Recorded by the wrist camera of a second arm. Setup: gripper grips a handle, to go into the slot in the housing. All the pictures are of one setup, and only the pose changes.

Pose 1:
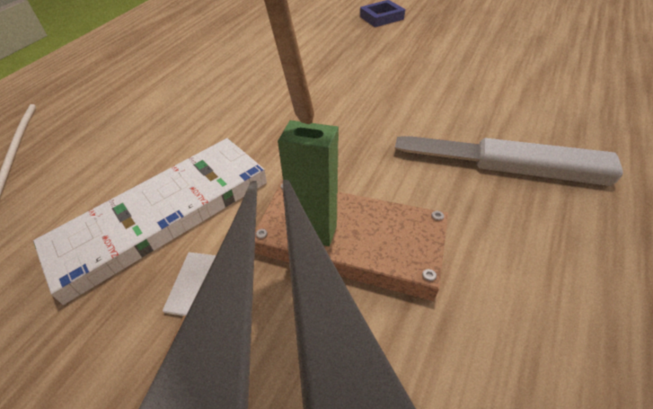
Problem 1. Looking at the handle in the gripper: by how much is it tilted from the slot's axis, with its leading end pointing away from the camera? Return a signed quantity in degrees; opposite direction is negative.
-13.1

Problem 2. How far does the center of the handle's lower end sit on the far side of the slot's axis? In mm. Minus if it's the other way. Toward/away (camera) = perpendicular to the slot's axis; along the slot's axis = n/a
0.8

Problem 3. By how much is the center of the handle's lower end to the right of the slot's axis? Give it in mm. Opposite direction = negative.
-0.4
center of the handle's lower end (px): (306, 122)
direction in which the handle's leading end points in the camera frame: [0.29, 0.79, 0.54]

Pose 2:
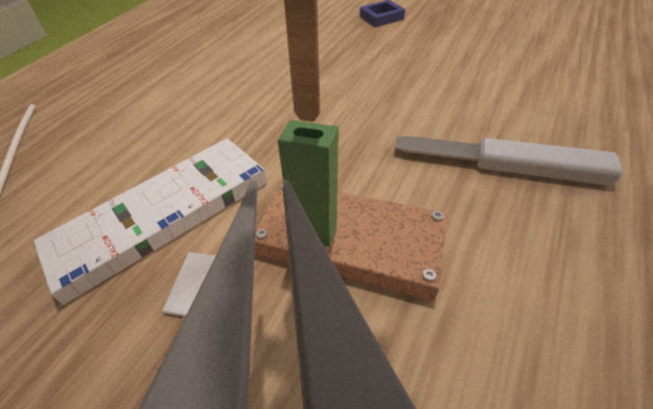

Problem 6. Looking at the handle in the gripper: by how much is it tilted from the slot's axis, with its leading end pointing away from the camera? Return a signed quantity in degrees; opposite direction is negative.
0.0

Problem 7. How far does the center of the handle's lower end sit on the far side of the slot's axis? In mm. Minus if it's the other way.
0.0

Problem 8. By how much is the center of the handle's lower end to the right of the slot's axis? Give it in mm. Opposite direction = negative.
0.0
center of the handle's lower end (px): (307, 119)
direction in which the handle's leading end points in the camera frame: [0.12, 0.66, 0.74]

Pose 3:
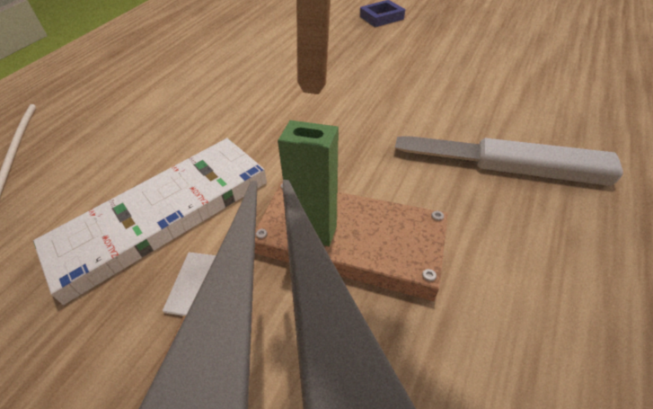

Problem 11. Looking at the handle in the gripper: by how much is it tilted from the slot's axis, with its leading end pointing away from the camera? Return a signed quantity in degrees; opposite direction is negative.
-2.5

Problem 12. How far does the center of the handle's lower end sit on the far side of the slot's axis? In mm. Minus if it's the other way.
-1.7

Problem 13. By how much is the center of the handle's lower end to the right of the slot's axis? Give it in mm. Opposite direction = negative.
2.2
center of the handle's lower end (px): (311, 92)
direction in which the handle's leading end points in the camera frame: [0.05, 0.70, 0.71]

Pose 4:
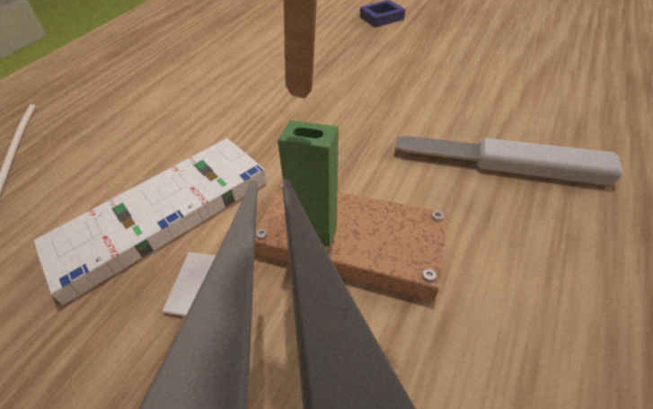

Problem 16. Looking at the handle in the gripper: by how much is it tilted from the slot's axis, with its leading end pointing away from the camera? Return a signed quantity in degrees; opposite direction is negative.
5.9

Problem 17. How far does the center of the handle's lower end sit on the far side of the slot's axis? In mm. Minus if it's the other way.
1.5

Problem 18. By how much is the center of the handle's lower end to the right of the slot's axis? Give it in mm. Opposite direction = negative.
-3.0
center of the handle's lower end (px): (298, 95)
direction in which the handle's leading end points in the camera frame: [0.04, 0.59, 0.81]

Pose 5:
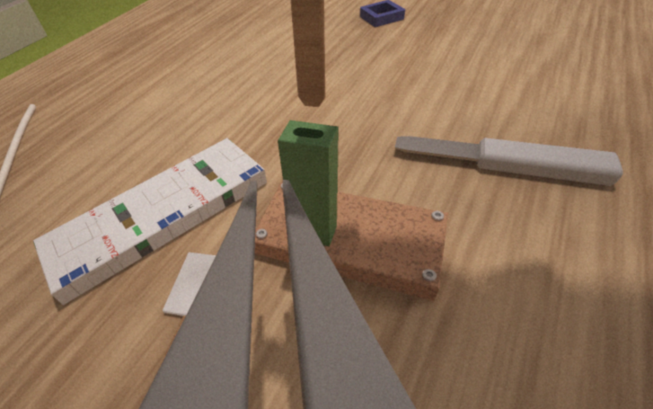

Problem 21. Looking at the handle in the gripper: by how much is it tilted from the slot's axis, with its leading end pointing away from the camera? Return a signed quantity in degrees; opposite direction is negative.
0.0

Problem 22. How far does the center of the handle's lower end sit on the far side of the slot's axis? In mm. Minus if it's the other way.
0.8

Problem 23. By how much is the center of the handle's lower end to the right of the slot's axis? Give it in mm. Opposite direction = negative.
2.2
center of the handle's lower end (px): (311, 104)
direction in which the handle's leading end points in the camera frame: [0.12, 0.66, 0.74]

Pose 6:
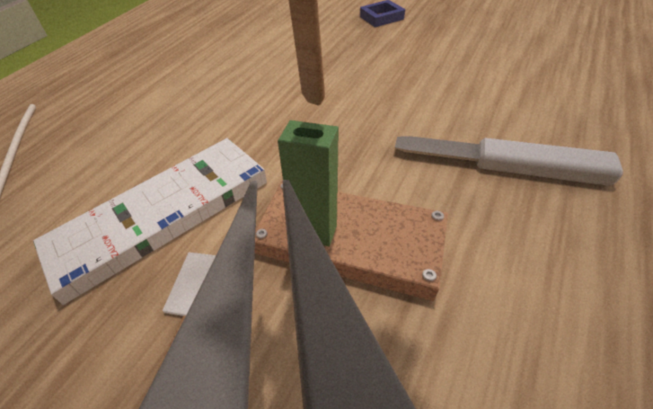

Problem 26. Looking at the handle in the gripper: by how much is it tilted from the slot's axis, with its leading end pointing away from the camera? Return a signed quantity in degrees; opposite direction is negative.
4.2

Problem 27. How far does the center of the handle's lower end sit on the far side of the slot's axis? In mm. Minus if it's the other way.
8.8

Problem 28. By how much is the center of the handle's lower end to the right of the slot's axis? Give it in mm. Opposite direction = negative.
3.2
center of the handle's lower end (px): (314, 102)
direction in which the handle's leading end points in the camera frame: [0.18, 0.60, 0.78]

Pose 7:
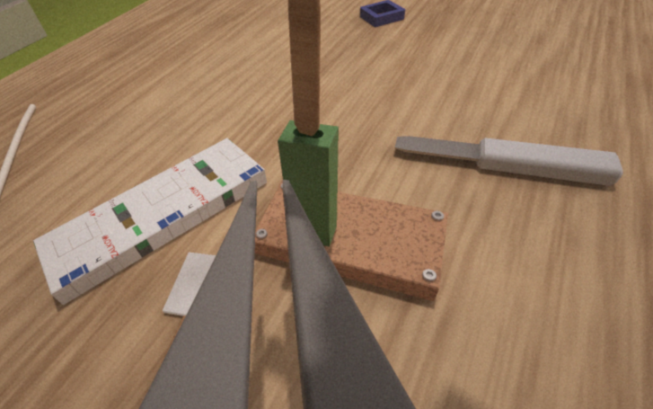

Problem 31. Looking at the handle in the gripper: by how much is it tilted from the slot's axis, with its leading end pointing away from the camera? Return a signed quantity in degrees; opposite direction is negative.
1.0

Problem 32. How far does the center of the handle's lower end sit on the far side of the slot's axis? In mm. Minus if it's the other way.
-2.0

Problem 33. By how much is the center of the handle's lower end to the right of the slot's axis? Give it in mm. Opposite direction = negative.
-0.5
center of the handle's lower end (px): (306, 132)
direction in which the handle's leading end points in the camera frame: [0.09, 0.65, 0.75]

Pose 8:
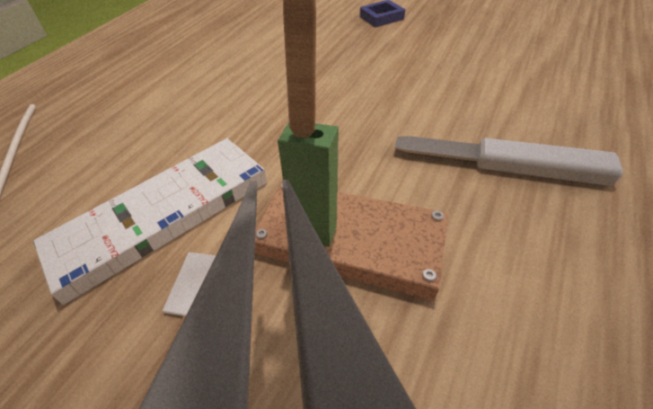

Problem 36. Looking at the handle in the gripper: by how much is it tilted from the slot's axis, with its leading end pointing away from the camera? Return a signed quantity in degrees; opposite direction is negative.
-2.1

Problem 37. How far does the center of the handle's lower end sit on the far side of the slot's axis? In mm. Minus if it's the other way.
-2.0

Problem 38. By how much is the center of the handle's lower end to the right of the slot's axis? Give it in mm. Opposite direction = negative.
-2.6
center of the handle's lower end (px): (302, 135)
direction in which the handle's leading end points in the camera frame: [0.08, 0.69, 0.72]
